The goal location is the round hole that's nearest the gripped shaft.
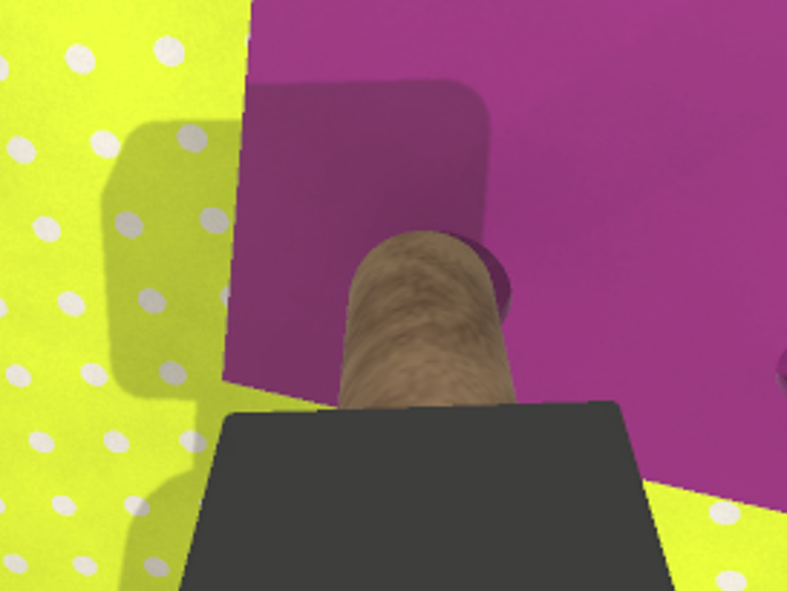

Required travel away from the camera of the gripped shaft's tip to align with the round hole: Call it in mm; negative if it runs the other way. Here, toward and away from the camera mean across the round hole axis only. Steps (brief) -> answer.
Tip at (421, 296), round hole at (442, 289)
Gap along the axis ≈ 8.7 mm
Pushed straight in, it lands at (433, 246)
Its miss has a component of 39.7 px towards the camera
Scale that way ≈ 6.8 px/mm
Offset = 39.7 / 6.8 = 5.8 mm
Answer: 5.8
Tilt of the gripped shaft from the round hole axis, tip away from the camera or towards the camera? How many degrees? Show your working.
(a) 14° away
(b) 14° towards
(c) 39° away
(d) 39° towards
Tip at (421, 296)
10 mm back along its center line: (424, 346)
If it were straight, that would be at (405, 364)
The difference has a component of 18.8 px towards the camera
At about 7.84 px/mm, that's 18.8 / 7.84 = 2.4 mm
Its tail end leans asin(2.4 / 10) = 14° that way, so its tip points away from the camera
Answer: a
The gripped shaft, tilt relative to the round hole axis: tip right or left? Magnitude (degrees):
9° left
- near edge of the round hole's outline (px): (455, 233)
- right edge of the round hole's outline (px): (510, 307)
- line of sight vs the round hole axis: 40°
